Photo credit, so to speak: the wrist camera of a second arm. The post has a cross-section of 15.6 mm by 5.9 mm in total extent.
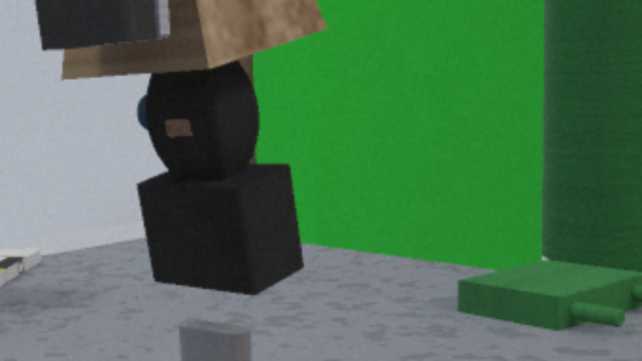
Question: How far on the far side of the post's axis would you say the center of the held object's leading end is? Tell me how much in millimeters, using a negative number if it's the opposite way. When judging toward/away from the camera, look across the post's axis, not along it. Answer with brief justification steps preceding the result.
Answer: Bottom at (227, 274), post at (214, 326)
Gap along the axis ≈ 10.3 mm
Pushed straight on, it lands at (229, 328)
Its miss has a component of 2.0 px closer to the camera
Scale that way ≈ 1.32 px/mm
Offset = 2.0 / 1.32 = 1.5 mm
Answer: -1.5
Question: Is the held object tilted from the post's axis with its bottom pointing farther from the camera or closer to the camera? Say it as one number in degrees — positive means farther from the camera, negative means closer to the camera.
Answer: 7
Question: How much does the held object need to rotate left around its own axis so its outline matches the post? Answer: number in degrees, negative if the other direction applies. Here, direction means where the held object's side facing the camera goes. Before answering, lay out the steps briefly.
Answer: Across its bottom, its midline runs from (178, 268) to (281, 281)
Matched to the post, that would run from (175, 270) to (284, 280)
So it's rolled about 4° left
Answer: -4
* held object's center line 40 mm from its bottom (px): (193, 63)
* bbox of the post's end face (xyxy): [179, 319, 250, 333]
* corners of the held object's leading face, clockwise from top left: (151, 282), (203, 256), (306, 267), (255, 296)
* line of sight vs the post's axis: 76°
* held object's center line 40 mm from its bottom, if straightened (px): (218, 58)
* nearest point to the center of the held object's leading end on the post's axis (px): (212, 273)
